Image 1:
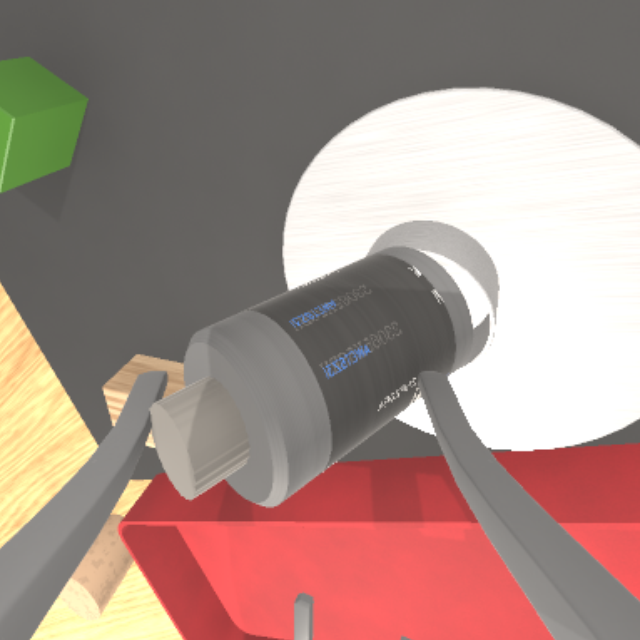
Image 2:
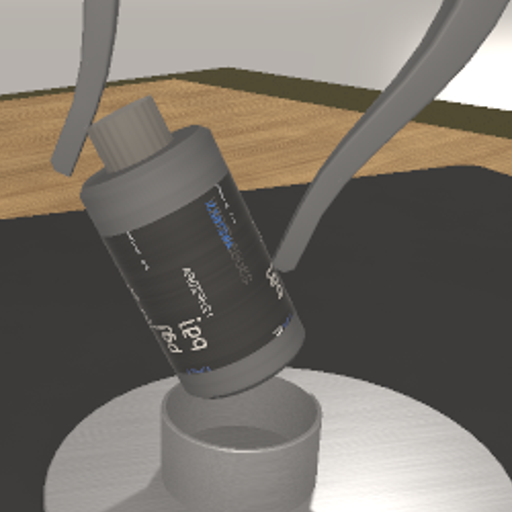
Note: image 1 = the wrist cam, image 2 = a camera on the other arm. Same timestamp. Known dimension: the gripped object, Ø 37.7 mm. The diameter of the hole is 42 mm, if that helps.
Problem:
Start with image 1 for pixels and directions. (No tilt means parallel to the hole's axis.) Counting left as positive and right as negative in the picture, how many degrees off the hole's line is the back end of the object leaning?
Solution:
27°

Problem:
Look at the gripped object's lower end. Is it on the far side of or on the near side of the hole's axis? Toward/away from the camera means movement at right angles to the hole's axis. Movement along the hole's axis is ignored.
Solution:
Near side
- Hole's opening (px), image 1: [417, 315]
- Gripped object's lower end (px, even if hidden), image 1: [417, 308]
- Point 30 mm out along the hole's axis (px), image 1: [395, 380]
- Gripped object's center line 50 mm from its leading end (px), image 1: [280, 387]
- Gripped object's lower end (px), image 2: [246, 363]
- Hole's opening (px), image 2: [241, 406]
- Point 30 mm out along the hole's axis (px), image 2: [245, 307]
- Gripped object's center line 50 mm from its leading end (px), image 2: [166, 207]
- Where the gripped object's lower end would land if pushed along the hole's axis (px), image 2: [245, 390]
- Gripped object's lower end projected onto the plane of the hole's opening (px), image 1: [423, 291]
